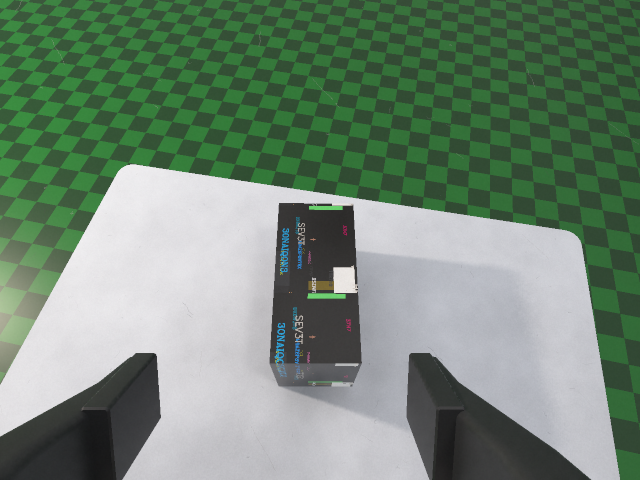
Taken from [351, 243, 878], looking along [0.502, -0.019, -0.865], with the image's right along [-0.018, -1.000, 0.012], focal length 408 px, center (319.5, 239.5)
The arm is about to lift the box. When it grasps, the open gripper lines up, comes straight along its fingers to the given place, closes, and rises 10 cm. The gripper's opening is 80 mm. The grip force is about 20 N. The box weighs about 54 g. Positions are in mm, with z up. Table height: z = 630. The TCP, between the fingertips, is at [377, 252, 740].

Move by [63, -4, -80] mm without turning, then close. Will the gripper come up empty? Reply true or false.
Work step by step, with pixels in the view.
Open fingertips: [233, 297] and [373, 297]
Their height above the table: 31 mm
Way in: clear.
The fingers overlap it by 41 mm from their tips.
Width at the pads: 42 mm
Once gripped, the pads press on it head-on.
Weight: about 54 g
Center of mass: [315, 295]
The pads can hold that.
Answer: false
